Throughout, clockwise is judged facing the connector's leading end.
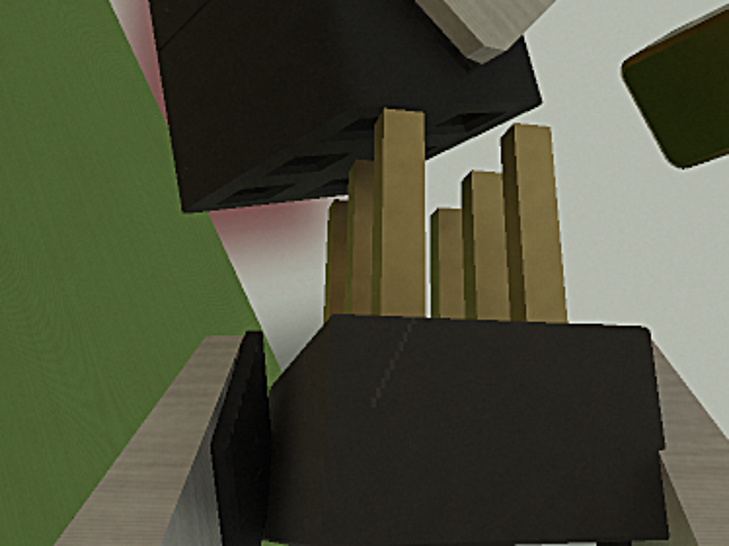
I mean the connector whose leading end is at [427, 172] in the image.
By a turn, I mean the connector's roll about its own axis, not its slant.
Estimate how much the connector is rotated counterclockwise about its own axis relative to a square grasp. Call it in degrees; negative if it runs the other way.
16
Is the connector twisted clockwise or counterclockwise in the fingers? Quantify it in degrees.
Counterclockwise, 16°
